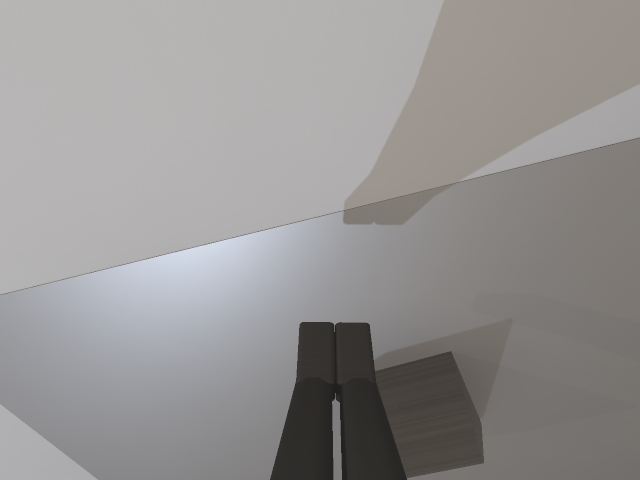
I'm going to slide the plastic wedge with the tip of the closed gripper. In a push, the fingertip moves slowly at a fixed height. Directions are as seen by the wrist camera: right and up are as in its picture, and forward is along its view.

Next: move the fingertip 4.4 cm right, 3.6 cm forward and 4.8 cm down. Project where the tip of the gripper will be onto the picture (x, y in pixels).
[457, 447]

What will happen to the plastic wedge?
It slides, and turns clockwise by about 25° (seen from above).

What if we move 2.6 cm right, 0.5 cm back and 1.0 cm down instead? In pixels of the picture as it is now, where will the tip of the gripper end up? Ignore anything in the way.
[436, 374]

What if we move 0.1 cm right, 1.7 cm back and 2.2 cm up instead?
[339, 252]
